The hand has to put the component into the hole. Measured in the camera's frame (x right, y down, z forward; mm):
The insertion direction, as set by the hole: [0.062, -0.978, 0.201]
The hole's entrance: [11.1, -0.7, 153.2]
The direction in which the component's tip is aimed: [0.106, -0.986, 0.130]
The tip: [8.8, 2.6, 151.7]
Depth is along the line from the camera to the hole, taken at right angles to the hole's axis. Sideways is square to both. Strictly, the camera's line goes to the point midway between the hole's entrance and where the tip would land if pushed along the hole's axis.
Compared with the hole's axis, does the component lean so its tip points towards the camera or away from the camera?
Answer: Towards

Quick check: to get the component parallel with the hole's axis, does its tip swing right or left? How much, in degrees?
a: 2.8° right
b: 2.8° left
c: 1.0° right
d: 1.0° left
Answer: b

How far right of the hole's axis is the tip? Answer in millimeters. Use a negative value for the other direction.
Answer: -2

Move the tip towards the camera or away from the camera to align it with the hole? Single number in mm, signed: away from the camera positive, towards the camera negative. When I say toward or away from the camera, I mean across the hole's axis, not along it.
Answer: 1
